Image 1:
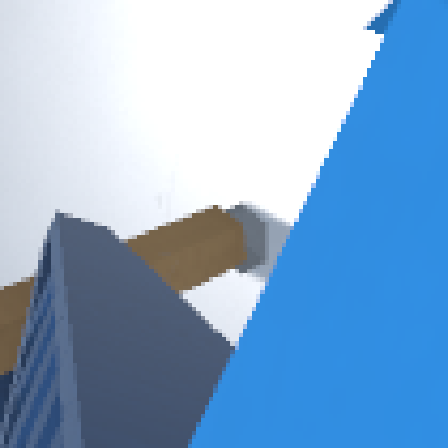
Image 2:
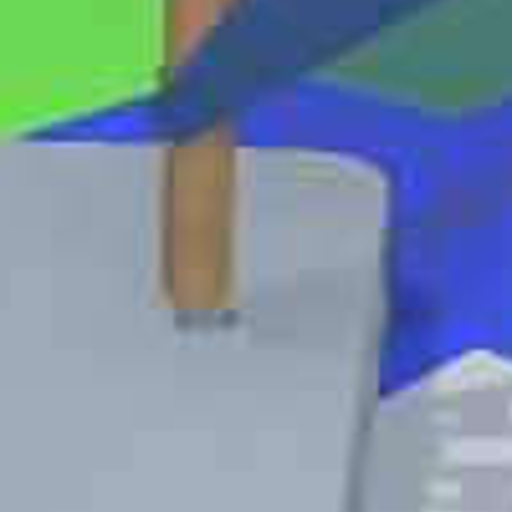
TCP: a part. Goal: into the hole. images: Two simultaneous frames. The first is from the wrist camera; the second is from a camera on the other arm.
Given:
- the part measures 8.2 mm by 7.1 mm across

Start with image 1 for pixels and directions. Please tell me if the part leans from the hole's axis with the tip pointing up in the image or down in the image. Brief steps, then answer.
Tip at (222, 238)
30 mm back along its center line: (43, 314)
If it were straight, that would be at (45, 282)
The difference has a component of 30.7 px down in the image
At about 10.44 px/mm, that's 30.7 / 10.44 = 2.9 mm
Its back end leans asin(2.9 / 30) = 6° that way, so its tip points up in the image
So: up
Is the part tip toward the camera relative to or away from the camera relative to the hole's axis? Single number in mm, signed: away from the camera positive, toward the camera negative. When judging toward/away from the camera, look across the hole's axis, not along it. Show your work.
Image 1: tip at (222, 238), hole at (240, 238)
Image 2: tip at (197, 296), hole at (203, 318)
Let g be the gap along the axis, d the offset away from image 1's camera, and s the offset downward in image 1
s ≈ -0.5 mm
In image 1 it looks 2.0 mm out along the axis: 0.59 g + 0.81 d = 2.0
In image 2 it looks 2.6 mm out along the axis: 0.9 g - 0.28 d - 0.33 s = 2.6
Solving: g = 2.8 mm, d = 0.4 mm
So: 0.4
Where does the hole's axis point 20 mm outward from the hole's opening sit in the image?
(132, 266)
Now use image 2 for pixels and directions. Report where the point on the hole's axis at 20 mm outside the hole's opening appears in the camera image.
(200, 159)
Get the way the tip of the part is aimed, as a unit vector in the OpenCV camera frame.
[-0.03, 0.90, 0.42]
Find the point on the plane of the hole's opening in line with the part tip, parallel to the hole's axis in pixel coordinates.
(197, 317)
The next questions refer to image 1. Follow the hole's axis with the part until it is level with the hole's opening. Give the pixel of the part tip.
(236, 234)
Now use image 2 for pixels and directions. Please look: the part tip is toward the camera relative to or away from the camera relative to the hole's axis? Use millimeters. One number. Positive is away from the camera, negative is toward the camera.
0.1
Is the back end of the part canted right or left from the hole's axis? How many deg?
2 degrees right
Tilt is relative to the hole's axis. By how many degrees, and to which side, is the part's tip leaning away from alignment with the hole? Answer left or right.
2 degrees, left
